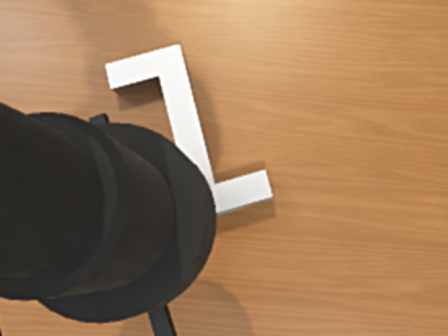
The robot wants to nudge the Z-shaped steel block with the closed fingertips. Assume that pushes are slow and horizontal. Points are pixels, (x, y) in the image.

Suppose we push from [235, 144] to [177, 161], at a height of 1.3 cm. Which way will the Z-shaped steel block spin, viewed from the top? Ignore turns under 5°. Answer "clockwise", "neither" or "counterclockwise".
clockwise

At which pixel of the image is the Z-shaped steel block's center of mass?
[189, 131]
